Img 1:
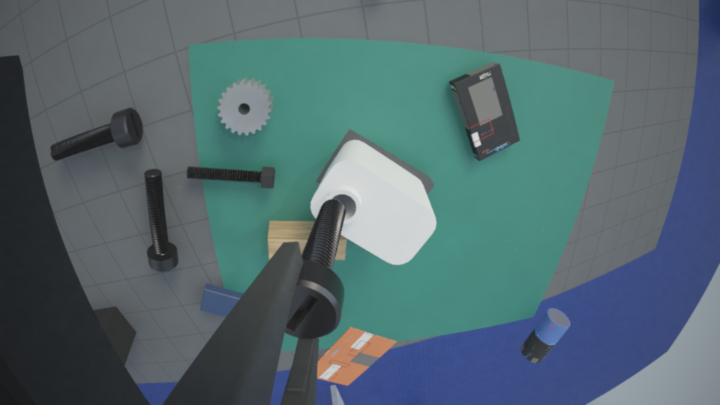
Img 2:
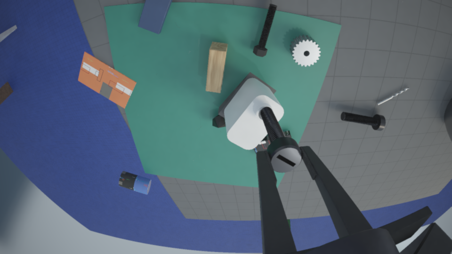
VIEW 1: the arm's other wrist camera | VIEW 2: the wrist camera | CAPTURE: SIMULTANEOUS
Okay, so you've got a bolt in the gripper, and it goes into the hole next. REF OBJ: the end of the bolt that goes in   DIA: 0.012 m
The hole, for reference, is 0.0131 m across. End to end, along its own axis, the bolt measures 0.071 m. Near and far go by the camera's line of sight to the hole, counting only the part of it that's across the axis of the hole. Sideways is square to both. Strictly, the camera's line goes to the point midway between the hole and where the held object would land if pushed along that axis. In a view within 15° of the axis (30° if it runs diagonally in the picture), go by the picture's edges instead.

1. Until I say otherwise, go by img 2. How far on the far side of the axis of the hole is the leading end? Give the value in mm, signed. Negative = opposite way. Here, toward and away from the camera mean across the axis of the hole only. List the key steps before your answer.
Img 2: leading end at [266, 112], hole at [265, 114]
Img 1: leading end at [333, 210], hole at [342, 207]
Let g be the gap along the axis, d the offset away from img 2's camera, and s the offset to the right in img 2
s ≈ 1.8 mm
In img 2 it looks -1.2 mm out along the axis: 0.51 g + 0.86 d - 0.01 s = -1.2
In img 1 it looks 2.5 mm out along the axis: 0.38 g - 0.66 d - 0.65 s = 2.5
Solving: g = 3.6 mm, d = -3.5 mm
Answer: -3.5
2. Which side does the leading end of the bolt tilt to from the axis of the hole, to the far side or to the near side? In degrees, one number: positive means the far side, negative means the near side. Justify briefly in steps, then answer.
Leading end at [266, 112]
50 mm back along its center line: [279, 142]
If it were straight, that would be at [281, 143]
The difference has a component of 1.5 px to the near side
At about 1.07 px/mm, that's 1.5 / 1.07 = 1.4 mm
Its rear end leans asin(1.4 / 50) = 2° that way, so its leading end points to the far side
Answer: 2
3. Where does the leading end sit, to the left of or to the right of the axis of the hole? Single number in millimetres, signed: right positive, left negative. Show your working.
Leading end at [266, 112], hole at [265, 114]
Gap along the axis ≈ 3.5 mm
Pushed straight in, it lands at [265, 110]
Its miss has a component of 1.9 px right
Scale that way ≈ 1.06 px/mm
Offset = 1.9 / 1.06 = 1.8 mm
Answer: 1.8
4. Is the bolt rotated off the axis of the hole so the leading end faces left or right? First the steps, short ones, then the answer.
Leading end at [266, 112]
50 mm back along its center line: [279, 142]
If it were straight, that would be at [281, 143]
The difference has a component of 2.0 px left
At about 1.38 px/mm, that's 2.0 / 1.38 = 1.4 mm
Its rear end leans asin(1.4 / 50) = 2° that way, so its leading end points right
Answer: right
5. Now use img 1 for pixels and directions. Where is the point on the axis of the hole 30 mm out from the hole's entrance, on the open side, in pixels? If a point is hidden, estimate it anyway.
[334, 235]
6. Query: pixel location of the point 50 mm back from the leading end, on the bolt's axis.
[313, 272]
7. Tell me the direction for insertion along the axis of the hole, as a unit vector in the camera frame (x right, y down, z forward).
[0.05, -0.35, 0.93]
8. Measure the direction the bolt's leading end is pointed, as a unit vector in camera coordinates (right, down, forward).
[0.06, -0.39, 0.92]
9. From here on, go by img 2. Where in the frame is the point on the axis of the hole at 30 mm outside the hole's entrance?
[273, 130]
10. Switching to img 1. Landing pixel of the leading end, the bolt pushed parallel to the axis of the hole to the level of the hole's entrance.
[334, 207]
